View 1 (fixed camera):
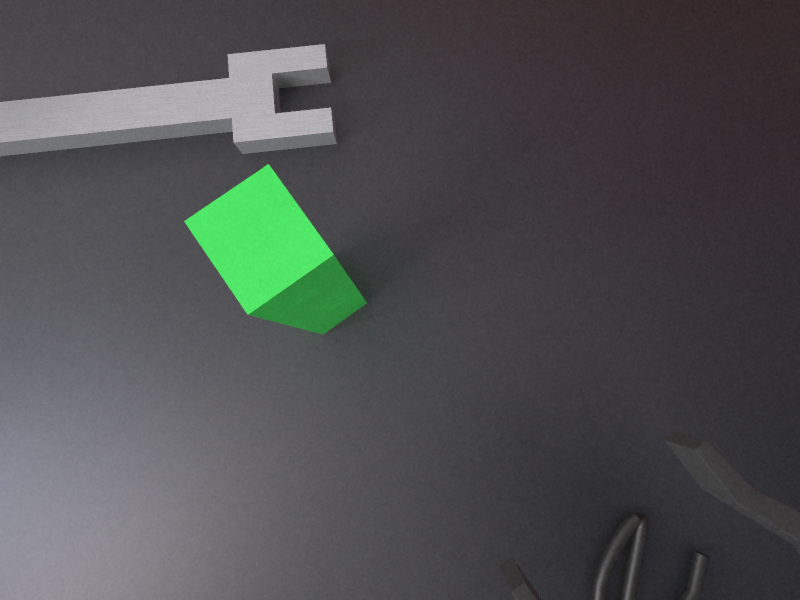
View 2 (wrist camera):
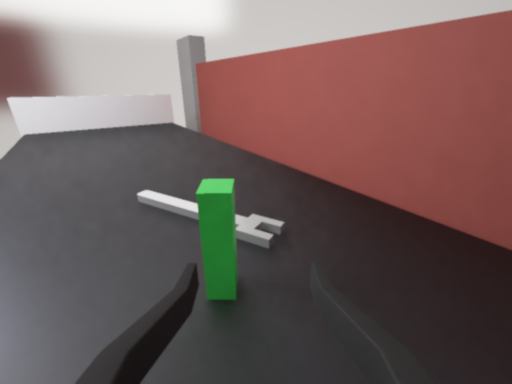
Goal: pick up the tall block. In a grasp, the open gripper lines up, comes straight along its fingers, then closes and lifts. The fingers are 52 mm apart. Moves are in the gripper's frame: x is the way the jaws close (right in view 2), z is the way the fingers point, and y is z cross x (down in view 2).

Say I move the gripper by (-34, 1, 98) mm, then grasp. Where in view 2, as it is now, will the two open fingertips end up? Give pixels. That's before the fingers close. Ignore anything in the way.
(180, 192) and (243, 191)

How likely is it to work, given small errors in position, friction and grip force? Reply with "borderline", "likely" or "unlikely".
likely
